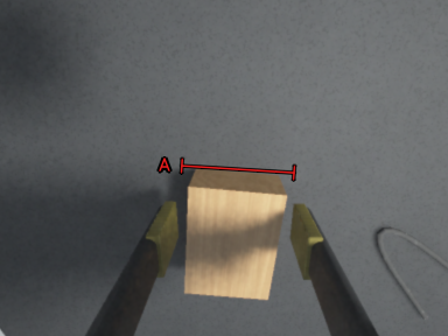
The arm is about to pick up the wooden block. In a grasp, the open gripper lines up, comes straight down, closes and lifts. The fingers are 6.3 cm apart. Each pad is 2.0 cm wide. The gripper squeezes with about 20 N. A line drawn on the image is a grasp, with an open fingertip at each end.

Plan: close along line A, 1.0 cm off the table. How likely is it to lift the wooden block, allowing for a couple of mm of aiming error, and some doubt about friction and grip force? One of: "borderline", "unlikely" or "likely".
likely
